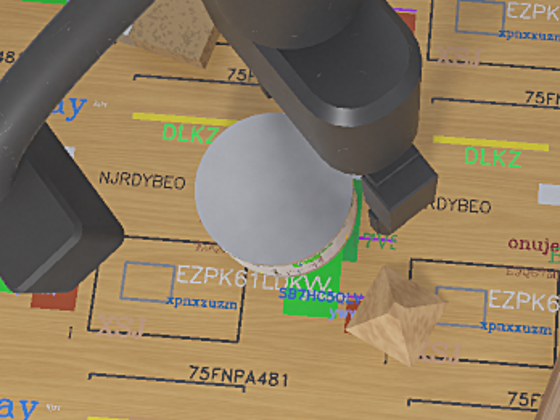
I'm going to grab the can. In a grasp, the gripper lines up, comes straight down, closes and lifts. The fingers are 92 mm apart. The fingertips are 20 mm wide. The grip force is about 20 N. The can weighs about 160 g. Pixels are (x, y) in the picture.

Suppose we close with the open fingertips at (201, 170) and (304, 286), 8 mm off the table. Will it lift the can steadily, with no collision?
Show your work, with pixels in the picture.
Way in: clear.
The fingers overlap it by 27 mm from their tips.
Width at the pads: 80 mm
Once gripped, the pads press on it about 20° from head-on.
Weight: about 160 g
Center of mass: (279, 197), 23 mm horizontally from the middle of where it's gripped
The pads can hold that.
Answer: Yes.
